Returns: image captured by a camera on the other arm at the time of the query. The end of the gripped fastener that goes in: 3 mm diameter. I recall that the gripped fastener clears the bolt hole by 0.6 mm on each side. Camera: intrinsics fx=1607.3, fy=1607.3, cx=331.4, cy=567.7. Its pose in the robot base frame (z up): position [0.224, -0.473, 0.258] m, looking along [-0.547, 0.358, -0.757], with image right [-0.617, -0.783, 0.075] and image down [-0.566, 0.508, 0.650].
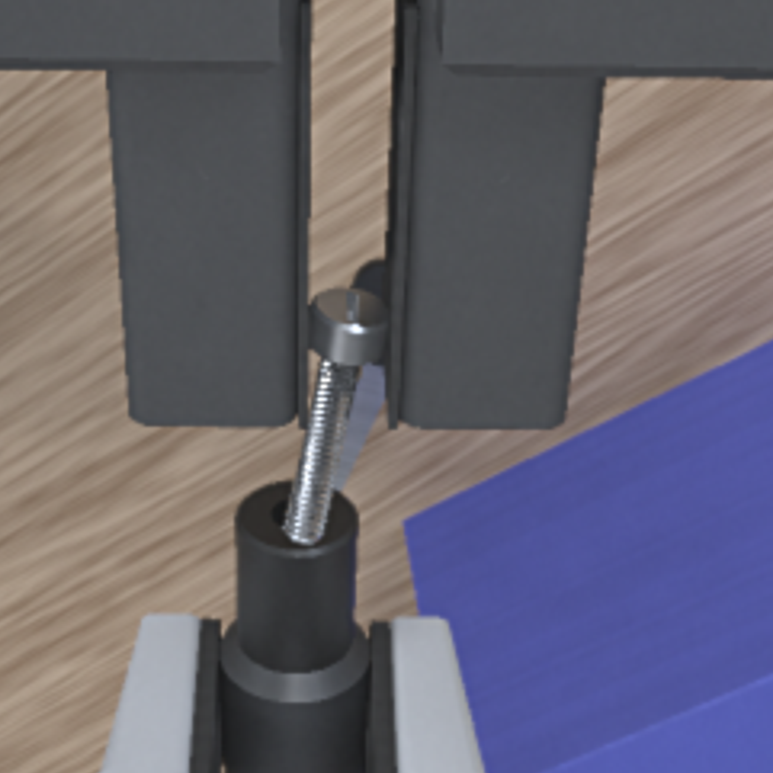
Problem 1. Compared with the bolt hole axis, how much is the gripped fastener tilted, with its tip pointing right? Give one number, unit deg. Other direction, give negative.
-9
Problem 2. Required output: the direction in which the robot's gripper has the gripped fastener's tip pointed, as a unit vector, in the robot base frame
[-0.66, 0.75, 0.01]
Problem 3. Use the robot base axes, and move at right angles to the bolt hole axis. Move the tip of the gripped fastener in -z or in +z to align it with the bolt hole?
-z
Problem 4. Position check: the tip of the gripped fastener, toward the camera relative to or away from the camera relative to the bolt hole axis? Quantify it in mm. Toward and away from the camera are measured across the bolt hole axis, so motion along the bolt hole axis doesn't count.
Toward, 5.3 mm
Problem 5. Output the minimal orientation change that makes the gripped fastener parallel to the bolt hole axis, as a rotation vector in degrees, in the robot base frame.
[0, 0, 9]
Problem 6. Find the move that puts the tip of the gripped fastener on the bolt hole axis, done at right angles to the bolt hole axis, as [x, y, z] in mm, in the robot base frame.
[0.0, 0.1, -5.3]
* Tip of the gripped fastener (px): (302, 532)
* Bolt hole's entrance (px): (296, 513)
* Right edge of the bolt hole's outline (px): (323, 514)
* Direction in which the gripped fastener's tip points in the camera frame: [-0.18, 0.76, 0.62]
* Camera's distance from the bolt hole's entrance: 12.8 cm
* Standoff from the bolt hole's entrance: 2.3 mm
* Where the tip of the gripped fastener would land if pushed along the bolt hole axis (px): (302, 556)
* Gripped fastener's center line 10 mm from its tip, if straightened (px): (304, 423)
